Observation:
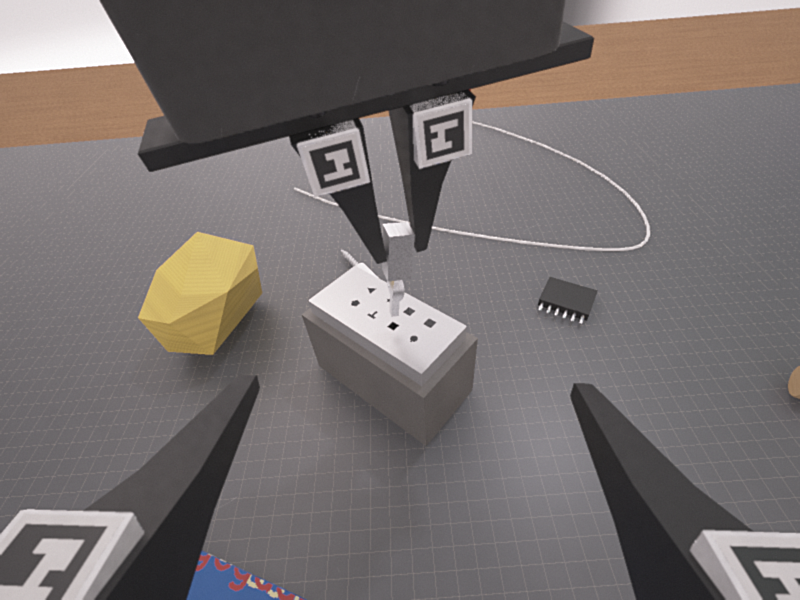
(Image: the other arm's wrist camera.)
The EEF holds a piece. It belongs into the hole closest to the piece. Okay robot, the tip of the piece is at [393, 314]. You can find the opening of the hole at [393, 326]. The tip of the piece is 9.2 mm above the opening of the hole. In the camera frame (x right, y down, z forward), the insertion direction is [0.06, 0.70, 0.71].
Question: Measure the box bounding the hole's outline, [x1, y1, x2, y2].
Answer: [387, 321, 399, 330]

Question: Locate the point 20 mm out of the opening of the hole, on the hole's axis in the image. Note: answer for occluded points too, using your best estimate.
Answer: [389, 295]

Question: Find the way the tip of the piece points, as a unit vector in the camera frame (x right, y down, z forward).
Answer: [-0.06, 0.79, 0.62]

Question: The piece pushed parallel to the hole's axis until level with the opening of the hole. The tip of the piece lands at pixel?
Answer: [395, 327]

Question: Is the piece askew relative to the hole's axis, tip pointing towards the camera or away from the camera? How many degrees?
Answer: 6.7° towards

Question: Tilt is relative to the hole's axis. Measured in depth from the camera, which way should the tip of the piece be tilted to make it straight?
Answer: Away from the camera

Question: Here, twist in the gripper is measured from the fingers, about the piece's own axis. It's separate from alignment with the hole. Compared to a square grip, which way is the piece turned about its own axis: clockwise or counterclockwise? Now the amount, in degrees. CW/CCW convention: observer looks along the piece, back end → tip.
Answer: Unclear from this view: probably between 17.0° clockwise and 25.0° counterclockwise. I'd look again from closer, or from another side.

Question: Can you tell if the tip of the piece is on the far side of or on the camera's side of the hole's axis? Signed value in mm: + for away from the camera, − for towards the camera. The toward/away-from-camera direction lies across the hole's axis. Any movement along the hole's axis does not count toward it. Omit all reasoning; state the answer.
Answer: -1

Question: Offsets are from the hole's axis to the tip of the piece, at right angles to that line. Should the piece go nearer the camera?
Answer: No

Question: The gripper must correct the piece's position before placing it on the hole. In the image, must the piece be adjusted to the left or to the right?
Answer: To the left

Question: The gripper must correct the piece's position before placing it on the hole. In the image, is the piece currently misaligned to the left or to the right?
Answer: To the right

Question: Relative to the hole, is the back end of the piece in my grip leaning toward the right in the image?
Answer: Yes

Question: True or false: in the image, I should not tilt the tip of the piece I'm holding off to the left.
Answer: True

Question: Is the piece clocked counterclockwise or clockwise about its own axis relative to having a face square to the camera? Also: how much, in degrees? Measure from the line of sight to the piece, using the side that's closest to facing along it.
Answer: Hard to tell from this view: somewhere between 8.0° clockwise and 33.0° counterclockwise. A closer look or another angle would help.

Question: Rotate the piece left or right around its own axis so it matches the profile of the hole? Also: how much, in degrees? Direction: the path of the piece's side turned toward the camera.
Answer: Hard to tell from this view: probably between 25.0° right and 67.0° right. A closer look or another angle would help.

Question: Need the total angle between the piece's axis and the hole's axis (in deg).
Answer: 10.0
